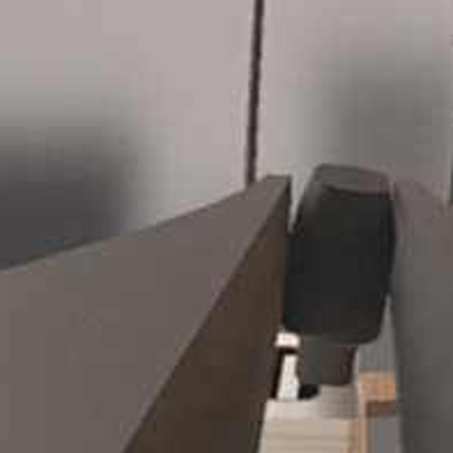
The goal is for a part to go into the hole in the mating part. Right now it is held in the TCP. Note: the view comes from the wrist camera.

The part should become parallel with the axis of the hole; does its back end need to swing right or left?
Left

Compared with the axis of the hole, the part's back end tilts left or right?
Right

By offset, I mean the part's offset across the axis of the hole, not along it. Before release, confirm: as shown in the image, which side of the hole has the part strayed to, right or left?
Right

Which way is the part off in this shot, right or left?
It's off to the right.

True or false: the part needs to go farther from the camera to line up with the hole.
True

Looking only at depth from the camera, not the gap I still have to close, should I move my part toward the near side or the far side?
Toward the far side.

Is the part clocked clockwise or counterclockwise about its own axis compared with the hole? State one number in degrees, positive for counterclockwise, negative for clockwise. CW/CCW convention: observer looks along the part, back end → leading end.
0

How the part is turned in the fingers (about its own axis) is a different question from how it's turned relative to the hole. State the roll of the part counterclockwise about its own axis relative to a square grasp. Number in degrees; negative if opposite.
0
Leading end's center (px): [324, 360]
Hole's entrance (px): [290, 371]
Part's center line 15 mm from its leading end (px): [340, 256]
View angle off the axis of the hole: 68 deg
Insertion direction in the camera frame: [-0.06, 0.97, 0.22]
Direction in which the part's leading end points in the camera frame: [-0.16, 0.97, 0.20]
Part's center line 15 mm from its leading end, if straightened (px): [329, 255]
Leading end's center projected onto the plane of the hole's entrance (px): [323, 378]
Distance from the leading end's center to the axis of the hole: 5.1 mm
